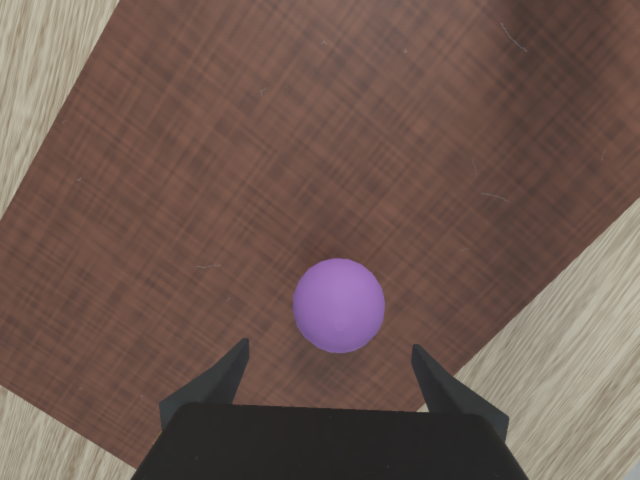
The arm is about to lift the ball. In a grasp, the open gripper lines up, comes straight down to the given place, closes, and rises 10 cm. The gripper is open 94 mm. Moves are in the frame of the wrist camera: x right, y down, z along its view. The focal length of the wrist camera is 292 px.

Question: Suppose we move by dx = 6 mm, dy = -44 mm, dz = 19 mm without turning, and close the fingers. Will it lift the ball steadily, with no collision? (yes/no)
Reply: no
